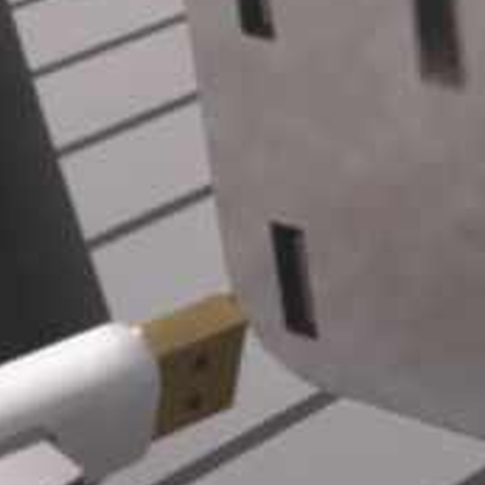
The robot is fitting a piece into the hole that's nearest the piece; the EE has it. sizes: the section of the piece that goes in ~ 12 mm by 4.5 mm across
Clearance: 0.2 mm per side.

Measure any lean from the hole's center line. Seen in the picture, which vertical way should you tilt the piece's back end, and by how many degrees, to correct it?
Down, 2°
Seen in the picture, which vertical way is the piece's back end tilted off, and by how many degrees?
Up, 2°
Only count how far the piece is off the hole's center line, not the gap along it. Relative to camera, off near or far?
Near
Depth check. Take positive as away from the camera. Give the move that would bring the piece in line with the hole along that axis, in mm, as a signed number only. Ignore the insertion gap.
+1
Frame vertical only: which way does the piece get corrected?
Toward the top
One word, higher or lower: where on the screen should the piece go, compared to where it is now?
higher
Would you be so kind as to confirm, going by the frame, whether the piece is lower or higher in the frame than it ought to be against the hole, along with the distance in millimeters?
Lower, 3 mm
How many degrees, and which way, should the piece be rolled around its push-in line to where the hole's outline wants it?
23° counterclockwise.
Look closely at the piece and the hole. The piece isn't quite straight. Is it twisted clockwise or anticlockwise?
clockwise
